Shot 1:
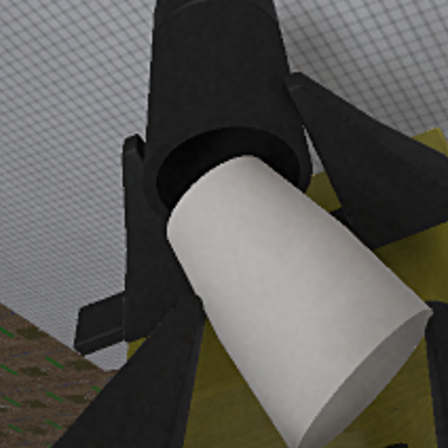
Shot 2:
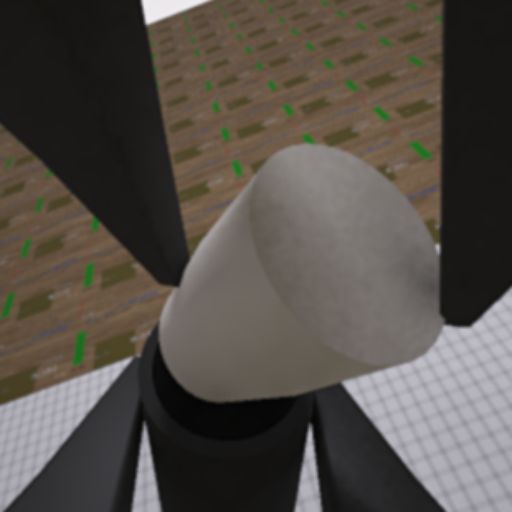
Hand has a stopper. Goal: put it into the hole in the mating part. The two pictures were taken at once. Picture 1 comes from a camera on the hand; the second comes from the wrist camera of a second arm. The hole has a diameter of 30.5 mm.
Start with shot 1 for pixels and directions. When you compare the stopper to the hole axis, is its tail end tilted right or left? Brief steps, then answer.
Leading end at (218, 202)
30 mm back along its center line: (313, 316)
If it were straight, that would be at (227, 344)
The difference has a component of 89.6 px right
At about 5.87 px/mm, that's 89.6 / 5.87 = 15.3 mm
Its tail end leans asin(15.3 / 30) = 31° that way, so its leading end points left
Answer: right

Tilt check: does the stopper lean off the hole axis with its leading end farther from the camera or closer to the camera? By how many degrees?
8 deg closer
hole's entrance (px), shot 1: (230, 180)
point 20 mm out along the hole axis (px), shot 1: (237, 260)
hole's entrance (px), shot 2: (227, 362)
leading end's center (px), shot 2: (216, 335)
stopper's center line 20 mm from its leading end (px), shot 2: (265, 301)
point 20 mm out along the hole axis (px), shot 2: (227, 295)
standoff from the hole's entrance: 6.4 mm
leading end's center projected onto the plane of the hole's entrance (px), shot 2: (216, 354)
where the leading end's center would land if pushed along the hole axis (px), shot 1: (217, 179)

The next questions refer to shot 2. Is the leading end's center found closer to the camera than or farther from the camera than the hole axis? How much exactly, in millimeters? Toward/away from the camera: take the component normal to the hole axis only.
1.7 mm farther

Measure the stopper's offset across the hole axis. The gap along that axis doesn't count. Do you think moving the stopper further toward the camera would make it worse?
No
